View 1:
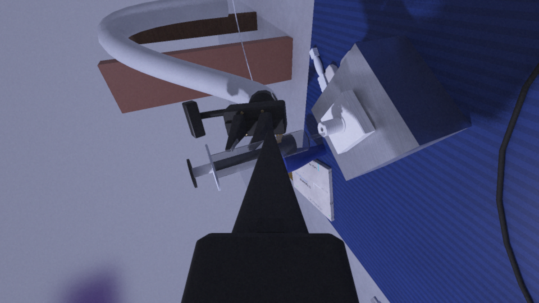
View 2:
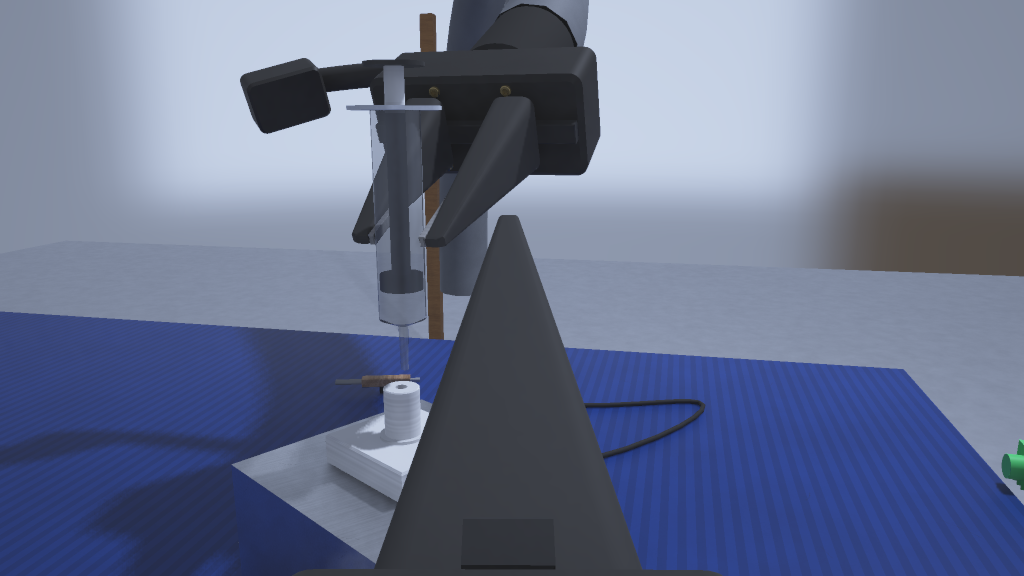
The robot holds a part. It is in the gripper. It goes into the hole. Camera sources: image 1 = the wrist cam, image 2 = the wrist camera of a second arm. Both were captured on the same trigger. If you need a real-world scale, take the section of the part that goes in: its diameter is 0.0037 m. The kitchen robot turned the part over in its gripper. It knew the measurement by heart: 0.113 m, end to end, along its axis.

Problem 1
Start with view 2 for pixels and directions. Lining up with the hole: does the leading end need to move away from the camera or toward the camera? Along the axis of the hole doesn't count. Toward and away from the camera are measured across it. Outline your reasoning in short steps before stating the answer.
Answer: View 2: leading end at [404, 369], hole at [401, 386]
View 1: leading end at [324, 133], hole at [321, 129]
Let g be the gap along the axis, d the offset away from view 2's camera, and s the offset to the right in view 2
s ≈ 1.6 mm
In view 2 it looks 6.7 mm out along the axis: 0.94 g + 0.35 d = 6.7
In view 1 it looks -1.1 mm out along the axis: 0.85 g - 0.5 d + 0.16 s = -1.1
Solving: g = 3.7 mm, d = 9.1 mm
Answer: Toward
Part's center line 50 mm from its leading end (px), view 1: [271, 149]
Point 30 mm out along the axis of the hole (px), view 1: [292, 137]
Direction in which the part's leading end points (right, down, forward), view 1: [0.92, -0.27, 0.29]
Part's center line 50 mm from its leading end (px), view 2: [400, 240]
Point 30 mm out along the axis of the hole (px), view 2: [398, 309]
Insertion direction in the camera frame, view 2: [0.00, 0.97, 0.23]
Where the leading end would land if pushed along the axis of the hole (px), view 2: [405, 378]
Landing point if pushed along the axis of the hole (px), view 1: [328, 132]

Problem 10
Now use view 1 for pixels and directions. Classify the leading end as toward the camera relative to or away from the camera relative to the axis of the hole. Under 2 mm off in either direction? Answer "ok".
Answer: Toward
